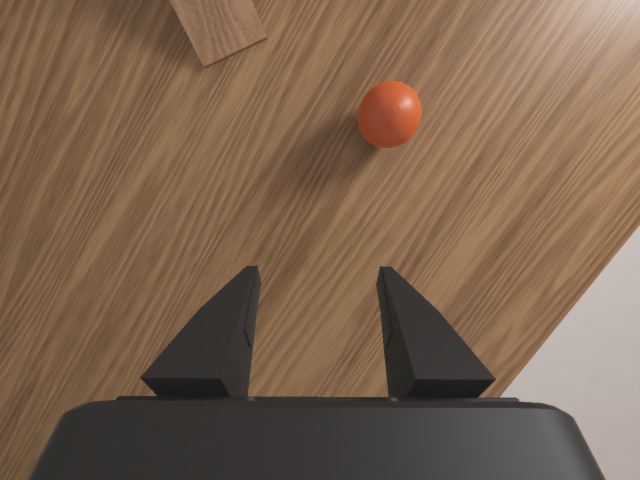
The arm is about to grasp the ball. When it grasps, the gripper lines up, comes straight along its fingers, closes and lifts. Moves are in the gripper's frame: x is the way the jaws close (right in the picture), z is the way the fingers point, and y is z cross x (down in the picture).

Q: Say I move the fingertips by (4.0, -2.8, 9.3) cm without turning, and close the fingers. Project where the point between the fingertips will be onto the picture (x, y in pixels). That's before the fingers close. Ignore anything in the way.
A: (392, 108)

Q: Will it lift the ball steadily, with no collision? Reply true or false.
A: true

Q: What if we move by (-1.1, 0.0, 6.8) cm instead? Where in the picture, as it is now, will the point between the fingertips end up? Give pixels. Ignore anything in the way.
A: (299, 178)

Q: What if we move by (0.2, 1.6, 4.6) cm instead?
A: (323, 225)

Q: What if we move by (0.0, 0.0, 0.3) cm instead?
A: (318, 269)

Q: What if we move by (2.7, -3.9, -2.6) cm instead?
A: (425, 257)

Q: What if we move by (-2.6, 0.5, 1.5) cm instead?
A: (259, 256)

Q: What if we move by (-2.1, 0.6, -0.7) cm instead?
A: (264, 299)

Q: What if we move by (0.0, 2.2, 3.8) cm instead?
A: (318, 244)
